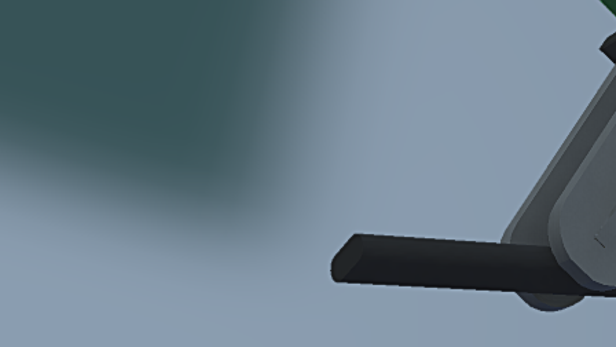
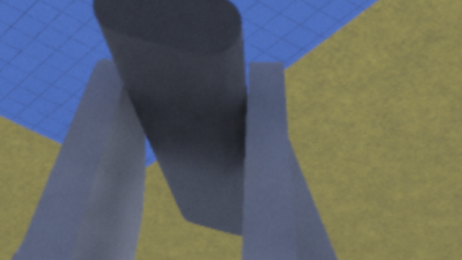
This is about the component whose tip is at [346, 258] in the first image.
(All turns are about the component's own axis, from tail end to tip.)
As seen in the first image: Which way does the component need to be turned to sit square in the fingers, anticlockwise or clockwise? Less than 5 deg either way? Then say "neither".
clockwise

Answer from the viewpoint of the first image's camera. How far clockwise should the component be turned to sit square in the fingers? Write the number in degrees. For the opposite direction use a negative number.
15
